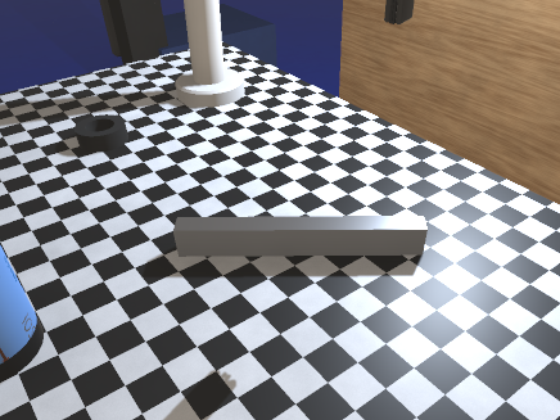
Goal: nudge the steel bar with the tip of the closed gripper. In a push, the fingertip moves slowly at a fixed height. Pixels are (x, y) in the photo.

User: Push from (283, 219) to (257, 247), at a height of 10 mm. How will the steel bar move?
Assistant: It slides, and turns counterclockwise by about 15° (seen from above).
